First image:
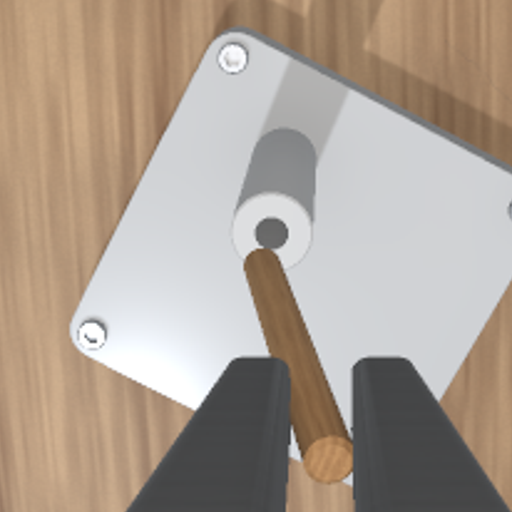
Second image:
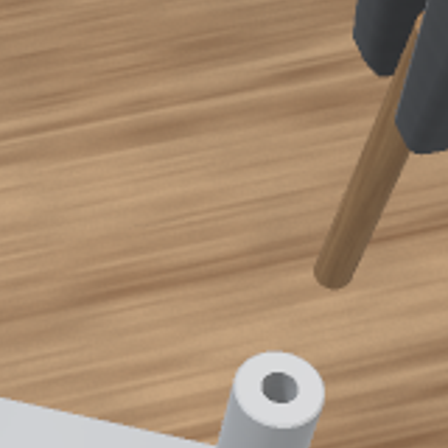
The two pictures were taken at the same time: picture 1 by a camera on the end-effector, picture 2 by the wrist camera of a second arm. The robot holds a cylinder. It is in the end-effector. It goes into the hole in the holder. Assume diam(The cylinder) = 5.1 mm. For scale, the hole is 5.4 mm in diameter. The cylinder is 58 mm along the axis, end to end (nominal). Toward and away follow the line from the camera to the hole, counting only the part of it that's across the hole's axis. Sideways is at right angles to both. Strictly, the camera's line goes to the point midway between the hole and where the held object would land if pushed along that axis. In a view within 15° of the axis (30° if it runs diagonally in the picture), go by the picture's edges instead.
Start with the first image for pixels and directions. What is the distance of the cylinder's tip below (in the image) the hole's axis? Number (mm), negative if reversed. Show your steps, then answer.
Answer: Leading end at [261, 264], hole at [271, 233]
Gap along the axis ≈ 26.9 mm
Pushed straight in, it lands at [270, 216]
Its miss has a component of 17.0 px toward the top of the picture
Scale that way ≈ 6.15 px/mm
Offset = 17.0 / 6.15 = 2.8 mm
So: -2.8
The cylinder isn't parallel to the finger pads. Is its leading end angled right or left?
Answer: Left
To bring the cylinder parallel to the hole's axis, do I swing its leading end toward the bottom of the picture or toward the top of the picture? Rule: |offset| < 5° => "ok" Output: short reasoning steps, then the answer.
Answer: Leading end at [261, 264]
50 mm back along its center line: [318, 425]
If it were straight, that would be at [235, 405]
The difference has a component of 21.6 px toward the bottom of the picture
At about 9.26 px/mm, that's 21.6 / 9.26 = 2.3 mm
Its tail end leans asin(2.3 / 50) = 3° that way, so its leading end points toward the top of the picture
So: ok
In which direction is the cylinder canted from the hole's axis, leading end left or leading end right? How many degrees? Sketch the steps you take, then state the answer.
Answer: Leading end at [261, 264]
50 mm back along its center line: [318, 425]
If it were straight, that would be at [235, 405]
The difference has a component of 81.8 px right
At about 10.11 px/mm, that's 81.8 / 10.11 = 8.1 mm
Its tail end leans asin(8.1 / 50) = 9° that way, so its leading end points left
So: Left, 9°
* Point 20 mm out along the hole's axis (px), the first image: [265, 269]
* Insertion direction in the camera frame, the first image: [0.01, -0.22, 0.98]
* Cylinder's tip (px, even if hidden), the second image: [332, 274]
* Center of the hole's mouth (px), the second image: [279, 387]
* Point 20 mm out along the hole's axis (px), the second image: [303, 308]
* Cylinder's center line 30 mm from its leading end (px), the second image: [382, 160]
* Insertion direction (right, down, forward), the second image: [0.02, 0.56, 0.83]
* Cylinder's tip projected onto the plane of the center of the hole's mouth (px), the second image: [297, 383]
